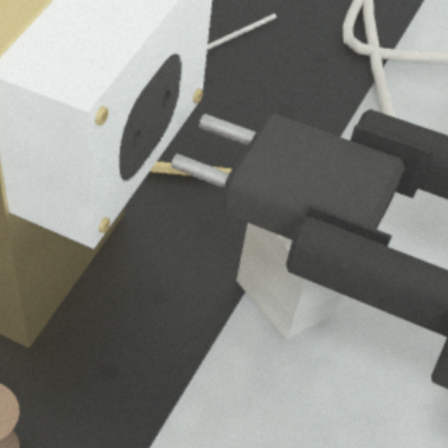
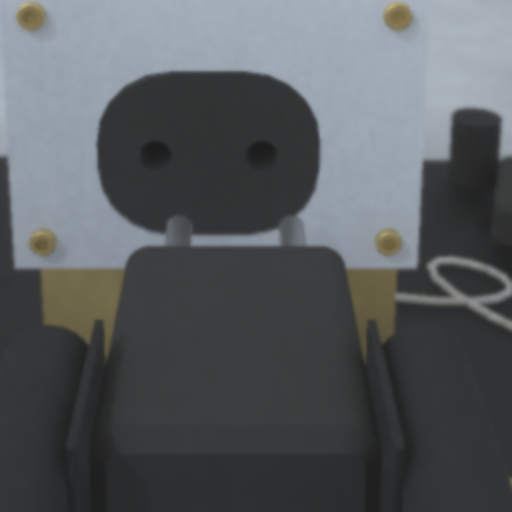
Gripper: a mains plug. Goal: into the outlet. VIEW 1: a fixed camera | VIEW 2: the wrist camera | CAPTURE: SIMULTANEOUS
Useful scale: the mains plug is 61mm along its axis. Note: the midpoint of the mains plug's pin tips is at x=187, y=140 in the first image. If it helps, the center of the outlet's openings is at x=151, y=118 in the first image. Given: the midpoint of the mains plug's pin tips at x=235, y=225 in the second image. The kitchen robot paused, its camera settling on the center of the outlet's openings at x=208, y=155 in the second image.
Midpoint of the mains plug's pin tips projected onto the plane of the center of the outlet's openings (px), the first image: x=157, y=128
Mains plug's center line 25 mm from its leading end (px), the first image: x=264, y=168
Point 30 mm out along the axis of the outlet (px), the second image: x=203, y=242
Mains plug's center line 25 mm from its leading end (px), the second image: x=235, y=310
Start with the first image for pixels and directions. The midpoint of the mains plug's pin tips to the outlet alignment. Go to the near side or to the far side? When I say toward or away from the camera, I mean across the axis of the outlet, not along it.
Near side
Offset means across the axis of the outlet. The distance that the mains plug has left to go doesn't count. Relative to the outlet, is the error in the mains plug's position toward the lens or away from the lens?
Away from the lens
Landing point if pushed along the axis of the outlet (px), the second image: x=235, y=197
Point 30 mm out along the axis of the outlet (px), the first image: x=244, y=153
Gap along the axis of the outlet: 10.1 mm
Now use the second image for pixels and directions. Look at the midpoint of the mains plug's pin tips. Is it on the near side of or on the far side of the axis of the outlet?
Far side
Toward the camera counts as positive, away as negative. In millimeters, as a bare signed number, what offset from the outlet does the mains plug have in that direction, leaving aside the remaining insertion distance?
-8.0
